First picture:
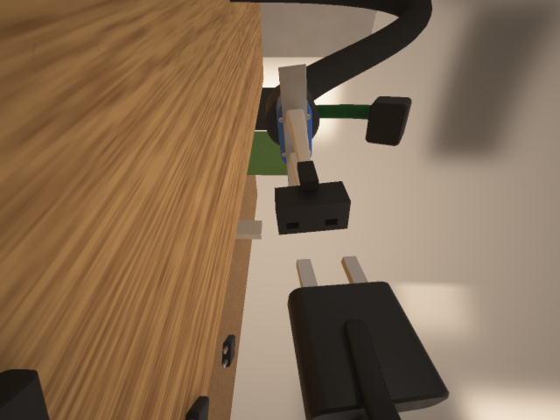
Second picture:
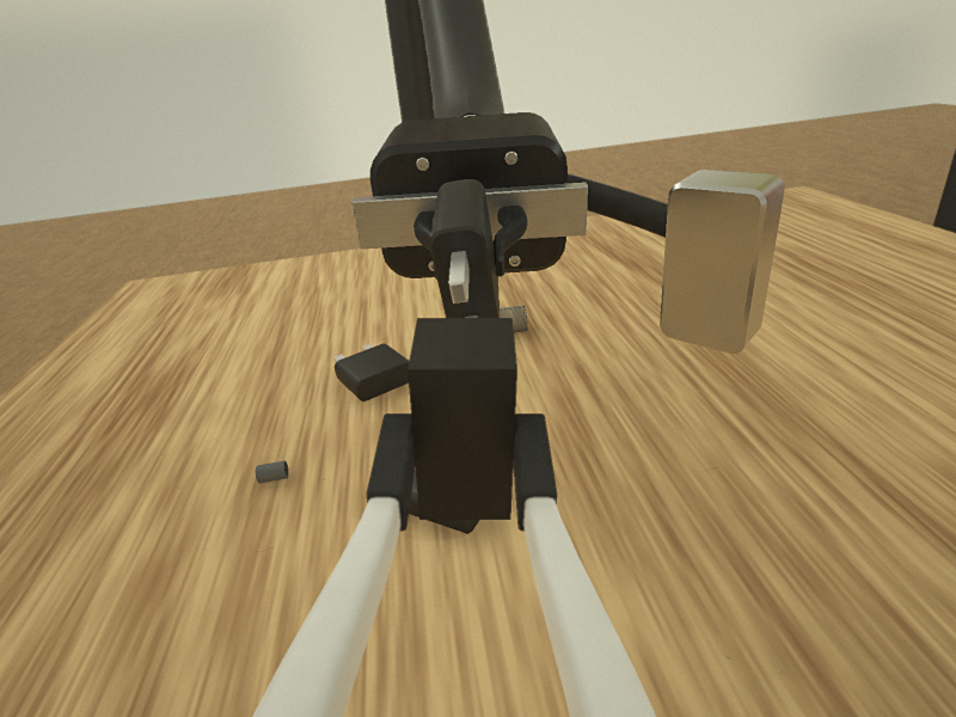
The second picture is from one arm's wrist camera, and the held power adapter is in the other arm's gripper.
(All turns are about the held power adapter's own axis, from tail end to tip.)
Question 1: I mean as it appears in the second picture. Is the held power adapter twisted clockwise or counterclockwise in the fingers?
counterclockwise

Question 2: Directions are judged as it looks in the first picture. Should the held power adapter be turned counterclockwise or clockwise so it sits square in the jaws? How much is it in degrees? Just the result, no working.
5° counterclockwise
